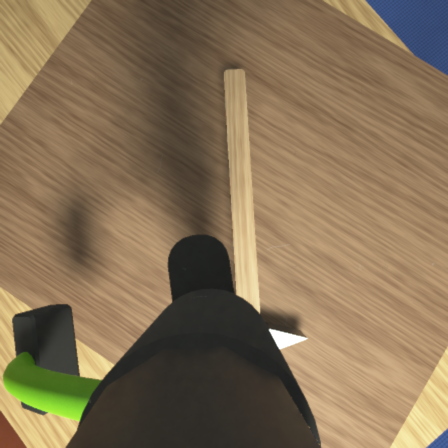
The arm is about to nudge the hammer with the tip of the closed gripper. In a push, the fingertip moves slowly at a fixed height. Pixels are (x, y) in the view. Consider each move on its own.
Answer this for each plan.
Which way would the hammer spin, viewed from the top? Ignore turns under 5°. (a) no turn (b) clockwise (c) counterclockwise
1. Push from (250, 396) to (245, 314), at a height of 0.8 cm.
a
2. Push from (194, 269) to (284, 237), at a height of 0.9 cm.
b
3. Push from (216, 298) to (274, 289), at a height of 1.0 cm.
b
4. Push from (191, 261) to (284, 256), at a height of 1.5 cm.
b
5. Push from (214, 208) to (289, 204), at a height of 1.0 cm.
b
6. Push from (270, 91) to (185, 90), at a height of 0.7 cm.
c
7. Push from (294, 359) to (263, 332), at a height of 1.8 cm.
a
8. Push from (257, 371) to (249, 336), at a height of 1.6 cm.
a
